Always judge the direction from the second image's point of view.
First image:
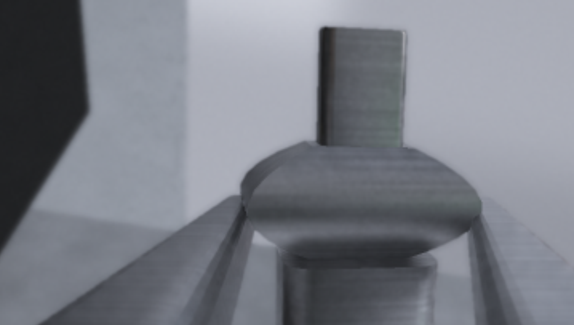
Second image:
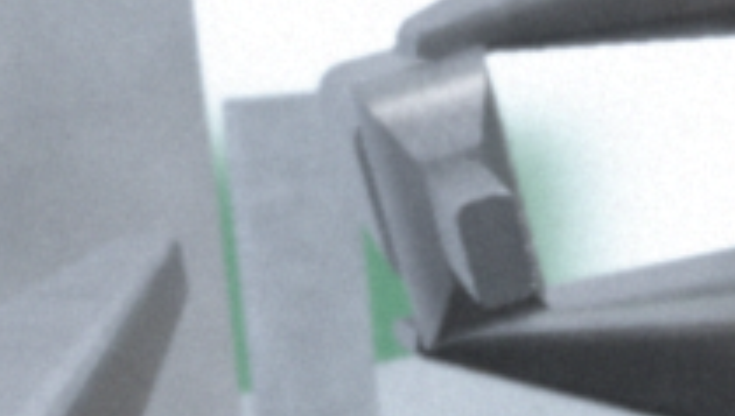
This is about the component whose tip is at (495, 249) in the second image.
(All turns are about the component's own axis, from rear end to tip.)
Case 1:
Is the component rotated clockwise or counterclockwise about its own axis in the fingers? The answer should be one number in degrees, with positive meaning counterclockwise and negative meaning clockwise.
15
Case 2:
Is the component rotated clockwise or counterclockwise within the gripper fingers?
Counterclockwise
